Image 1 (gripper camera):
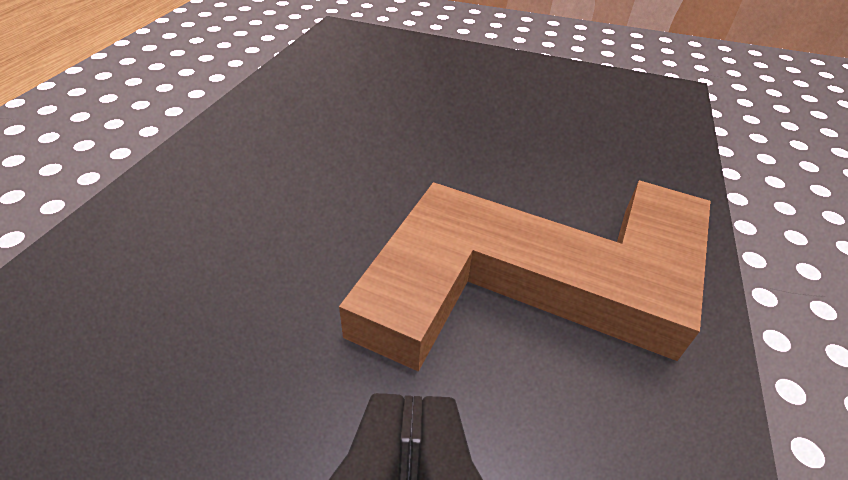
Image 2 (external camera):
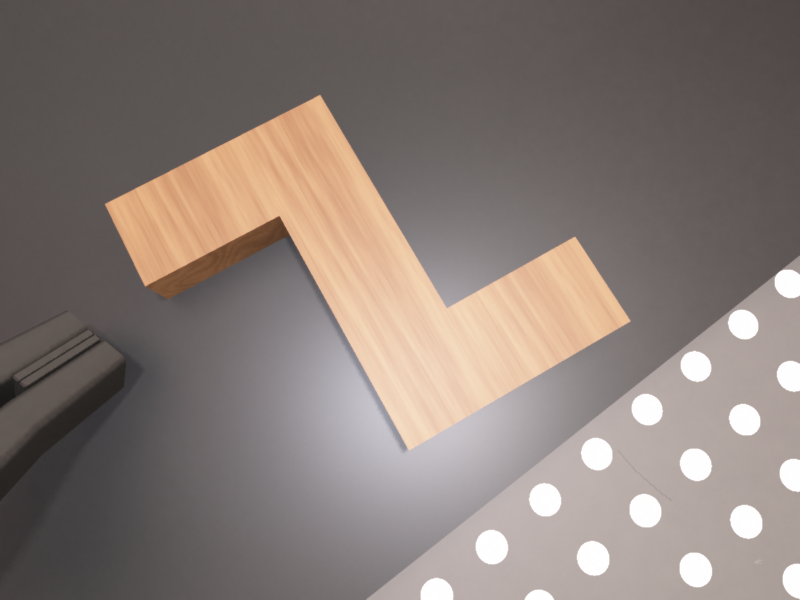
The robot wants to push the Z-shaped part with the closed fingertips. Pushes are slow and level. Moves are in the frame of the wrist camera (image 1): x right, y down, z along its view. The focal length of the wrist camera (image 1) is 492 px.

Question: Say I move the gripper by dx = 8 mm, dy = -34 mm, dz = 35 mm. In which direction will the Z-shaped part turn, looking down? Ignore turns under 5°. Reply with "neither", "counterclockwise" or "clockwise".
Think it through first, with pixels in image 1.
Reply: The push goes from (411, 423) to (438, 291).
In image 1, it goes mostly up.
The center of mass is at (543, 263). Projected to the push's height, it's at (545, 256).
The push's line passes left of the center of mass.
Pushing up, left of the center of mass, turns it clockwise.
Answer: clockwise

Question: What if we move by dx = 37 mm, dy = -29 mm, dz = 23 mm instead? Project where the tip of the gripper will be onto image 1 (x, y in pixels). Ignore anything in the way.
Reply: (526, 310)

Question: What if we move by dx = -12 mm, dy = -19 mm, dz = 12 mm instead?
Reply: (374, 346)

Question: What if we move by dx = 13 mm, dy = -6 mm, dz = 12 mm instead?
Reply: (456, 388)

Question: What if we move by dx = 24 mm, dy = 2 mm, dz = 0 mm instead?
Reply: (496, 430)

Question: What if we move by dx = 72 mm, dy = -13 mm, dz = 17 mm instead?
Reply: (638, 362)

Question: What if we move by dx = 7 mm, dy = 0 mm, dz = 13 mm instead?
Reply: (434, 407)
